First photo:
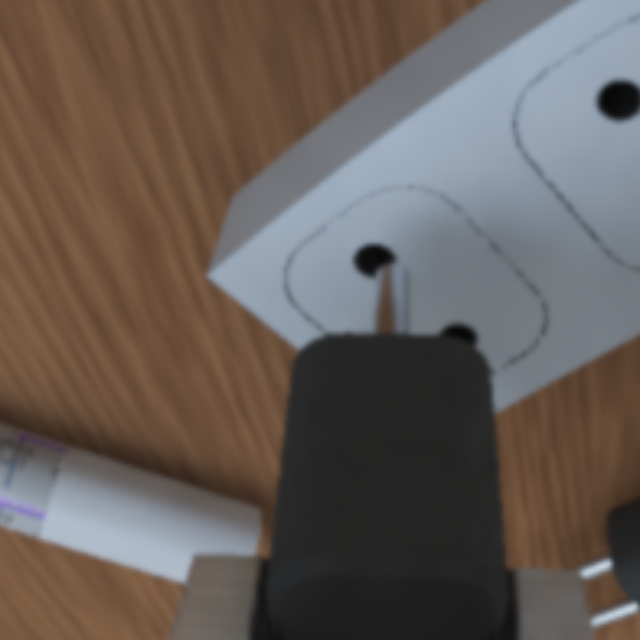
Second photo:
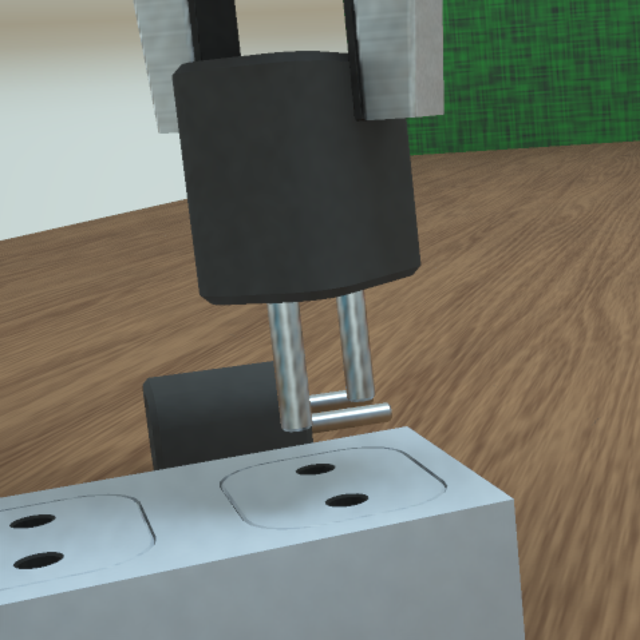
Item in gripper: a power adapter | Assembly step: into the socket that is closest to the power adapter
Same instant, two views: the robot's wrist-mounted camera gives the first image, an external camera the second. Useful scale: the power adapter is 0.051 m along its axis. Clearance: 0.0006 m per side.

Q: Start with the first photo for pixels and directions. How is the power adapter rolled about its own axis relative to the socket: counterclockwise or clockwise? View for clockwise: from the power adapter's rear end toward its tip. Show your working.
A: Across its tip, its midline runs from (375, 329) to (406, 330)
Matched to the socket, that would run from (379, 337) to (402, 322)
So it's rolled about 43° clockwise
So: clockwise
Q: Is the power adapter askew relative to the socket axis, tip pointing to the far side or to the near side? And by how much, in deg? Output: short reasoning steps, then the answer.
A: Tip at (390, 329)
30 mm back along its center line: (387, 499)
If it were straight, that would be at (381, 494)
The difference has a component of 5.1 px to the far side
At about 5.71 px/mm, that's 5.1 / 5.71 = 0.9 mm
Its rear end leans asin(0.9 / 30) = 2° that way, so its tip points to the near side
So: near side, 2°
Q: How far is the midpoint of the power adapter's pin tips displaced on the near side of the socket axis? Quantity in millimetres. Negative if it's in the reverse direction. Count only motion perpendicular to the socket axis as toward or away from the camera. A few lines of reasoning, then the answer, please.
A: The first photo: tip at (390, 329), socket at (417, 301)
The second photo: tip at (331, 413), socket at (330, 484)
Let g be the gap along the axis, d the offset away from the first photo's camera, and s the offset to the right in the first photo
s ≈ -3.6 mm
In the first photo it looks 4.1 mm out along the axis: 0.6 g + 0.8 d + 0.02 s = 4.1
In the second photo it looks 10.2 mm out along the axis: 0.96 g + 0.24 d + 0.14 s = 10.2
Solving: g = 12.1 mm, d = -3.9 mm
So: 3.9
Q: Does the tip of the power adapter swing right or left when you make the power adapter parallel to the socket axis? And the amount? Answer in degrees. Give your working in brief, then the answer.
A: Tip at (390, 329)
30 mm back along its center line: (387, 499)
If it were straight, that would be at (381, 494)
The difference has a component of 6.7 px right
At about 8.77 px/mm, that's 6.7 / 8.77 = 0.8 mm
Its rear end leans asin(0.8 / 30) = 2° that way, so its tip points left
So: right, 2°
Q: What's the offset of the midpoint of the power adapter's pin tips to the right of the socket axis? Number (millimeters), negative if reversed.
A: -3.6
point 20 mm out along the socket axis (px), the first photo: (415, 390)
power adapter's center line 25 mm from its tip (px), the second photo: (311, 244)
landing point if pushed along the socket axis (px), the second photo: (339, 493)
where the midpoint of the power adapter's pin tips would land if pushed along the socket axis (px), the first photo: (393, 278)
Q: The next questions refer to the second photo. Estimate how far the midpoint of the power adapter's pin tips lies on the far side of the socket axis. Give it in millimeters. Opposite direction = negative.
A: -5.3
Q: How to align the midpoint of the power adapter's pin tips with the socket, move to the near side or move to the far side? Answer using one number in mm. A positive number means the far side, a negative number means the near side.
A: 5.3
